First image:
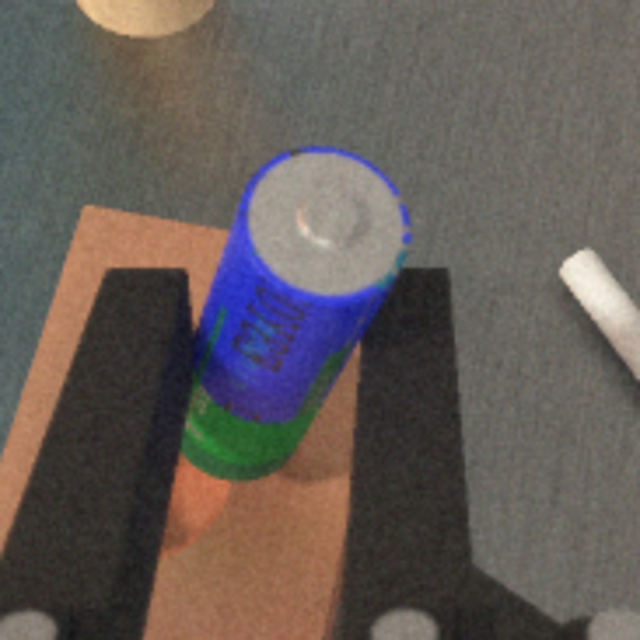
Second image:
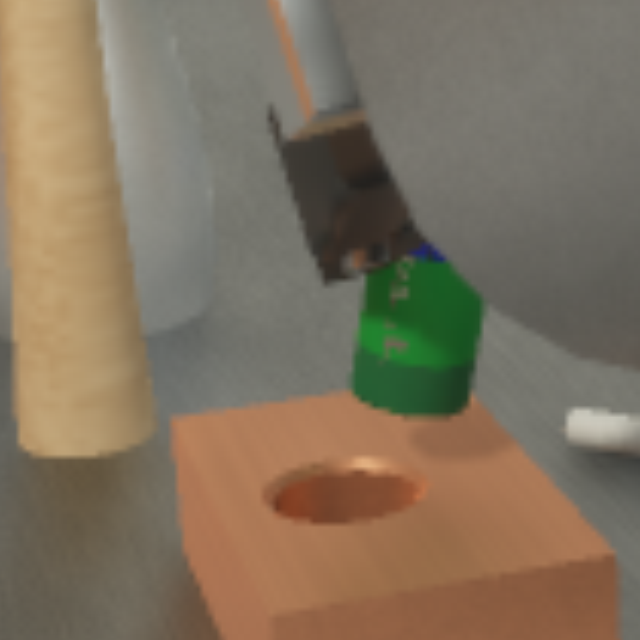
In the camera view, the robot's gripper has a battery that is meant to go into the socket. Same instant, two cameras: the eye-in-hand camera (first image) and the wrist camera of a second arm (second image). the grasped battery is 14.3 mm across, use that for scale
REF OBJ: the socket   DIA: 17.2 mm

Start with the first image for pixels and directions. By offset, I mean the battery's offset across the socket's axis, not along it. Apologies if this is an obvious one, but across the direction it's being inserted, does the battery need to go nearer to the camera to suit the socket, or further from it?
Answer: nearer
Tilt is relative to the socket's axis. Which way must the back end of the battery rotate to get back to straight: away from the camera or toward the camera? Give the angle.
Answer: Away from the camera, 8°
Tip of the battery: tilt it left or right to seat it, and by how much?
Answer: Right by 9°
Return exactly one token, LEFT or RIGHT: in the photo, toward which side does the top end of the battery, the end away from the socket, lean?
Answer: RIGHT
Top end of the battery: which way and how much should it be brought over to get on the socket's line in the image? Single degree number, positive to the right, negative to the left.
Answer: -9°
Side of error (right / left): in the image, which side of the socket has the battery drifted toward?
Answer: Right
